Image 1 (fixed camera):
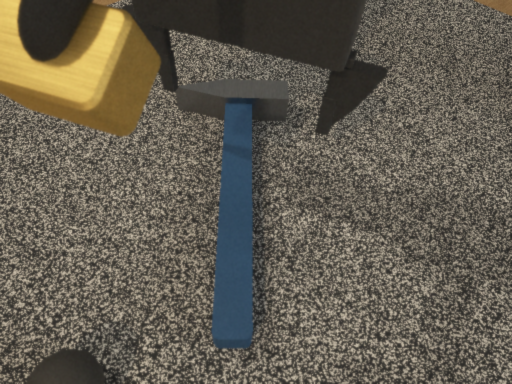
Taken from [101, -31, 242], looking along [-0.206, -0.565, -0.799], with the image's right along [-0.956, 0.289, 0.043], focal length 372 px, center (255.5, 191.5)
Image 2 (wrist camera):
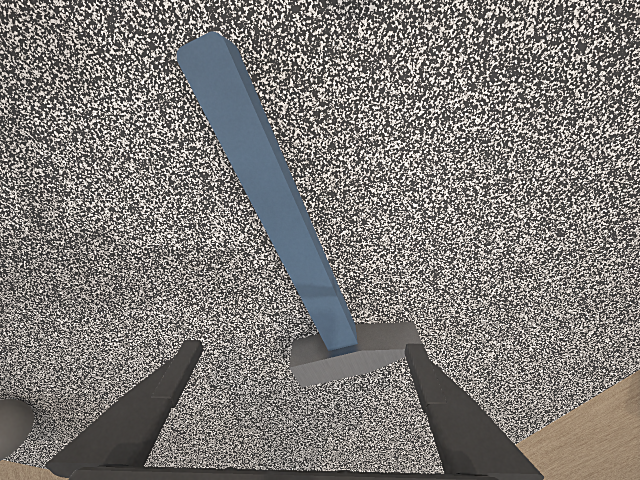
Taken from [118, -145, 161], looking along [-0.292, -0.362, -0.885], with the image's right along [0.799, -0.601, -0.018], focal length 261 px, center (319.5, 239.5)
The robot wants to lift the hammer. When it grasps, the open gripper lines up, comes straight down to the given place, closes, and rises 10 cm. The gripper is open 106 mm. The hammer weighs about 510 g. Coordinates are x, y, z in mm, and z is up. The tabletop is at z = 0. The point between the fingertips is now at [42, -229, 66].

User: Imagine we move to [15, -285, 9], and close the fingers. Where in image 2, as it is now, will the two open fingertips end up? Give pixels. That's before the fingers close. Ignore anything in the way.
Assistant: [261, 340] and [390, 342]

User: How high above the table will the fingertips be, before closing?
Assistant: 9 mm

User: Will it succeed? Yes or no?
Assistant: No

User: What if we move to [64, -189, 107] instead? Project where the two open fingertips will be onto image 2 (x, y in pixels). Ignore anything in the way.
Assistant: [97, 351] and [443, 357]

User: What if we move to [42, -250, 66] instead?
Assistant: [231, 365] and [423, 369]
